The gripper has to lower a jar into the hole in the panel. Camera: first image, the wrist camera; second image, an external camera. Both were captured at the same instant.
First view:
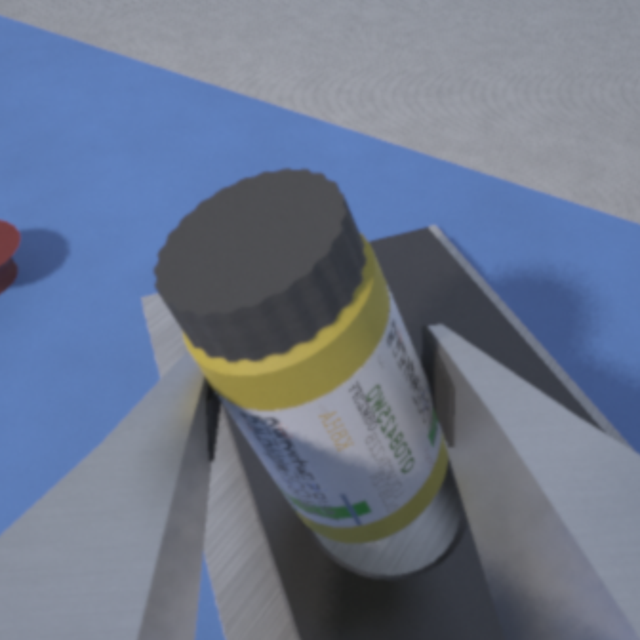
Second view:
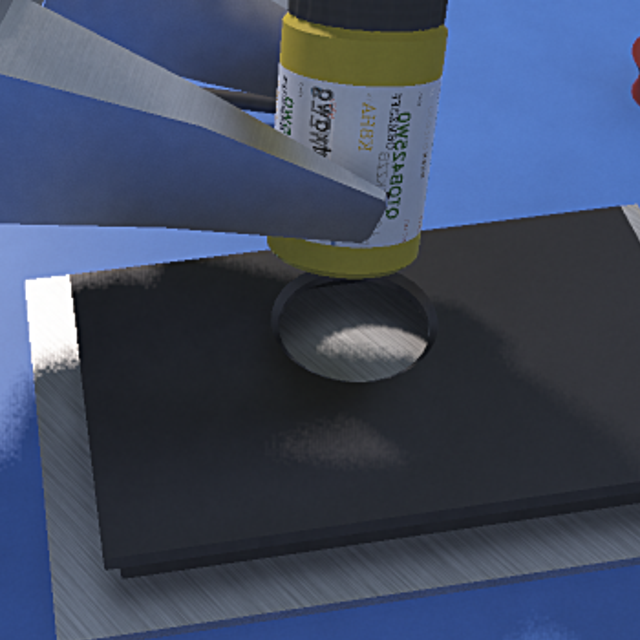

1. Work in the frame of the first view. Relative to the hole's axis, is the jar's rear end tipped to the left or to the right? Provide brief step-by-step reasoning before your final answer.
Bottom at (367,457)
50 mm back along its center line: (290,313)
If it were straight, that would be at (386,300)
The difference has a component of 92.0 px to the left
At about 5.09 px/mm, that's 92.0 / 5.09 = 18.1 mm
Its rear end leans asin(18.1 / 50) = 21° that way, so its bottom points to the right
So: Left
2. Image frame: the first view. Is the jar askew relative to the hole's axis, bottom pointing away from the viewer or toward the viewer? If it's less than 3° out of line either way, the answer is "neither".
Away
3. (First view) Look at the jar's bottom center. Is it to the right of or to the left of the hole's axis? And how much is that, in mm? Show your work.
Bottom at (367,457), hole at (381,483)
Gap along the axis ≈ 18.6 mm
Pushed straight in, it lands at (361,504)
Its miss has a component of 16.7 px to the left
Scale that way ≈ 4.05 px/mm
Offset = 16.7 / 4.05 = 4.1 mm
So: Left, 4.1 mm
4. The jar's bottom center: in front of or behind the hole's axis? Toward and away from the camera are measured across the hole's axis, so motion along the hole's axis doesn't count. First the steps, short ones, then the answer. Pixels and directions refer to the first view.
The first view: bottom at (367,457), hole at (381,483)
The second view: bottom at (341,252), hole at (354,319)
Let g be the gap along the axis, d the offset away from the first view's camera, and s the offset to the right in the first view
s ≈ -4.1 mm
In the first view it looks 4.5 mm out along the axis: 0.54 g + 0.84 d + 0.02 s = 4.5
In the second view it looks 17.2 mm out along the axis: 0.7 g - 0.21 d - 0.68 s = 17.2
Solving: g = 18.6 mm, d = -6.5 mm
So: In front
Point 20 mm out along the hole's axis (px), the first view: (388,433)
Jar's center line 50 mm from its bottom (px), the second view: (361,57)
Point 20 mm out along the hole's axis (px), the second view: (359,265)
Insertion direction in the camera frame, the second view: [0.02, 0.63, 0.78]
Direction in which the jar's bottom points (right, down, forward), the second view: [-0.05, 0.87, 0.49]
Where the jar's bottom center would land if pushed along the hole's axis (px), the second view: (337,303)
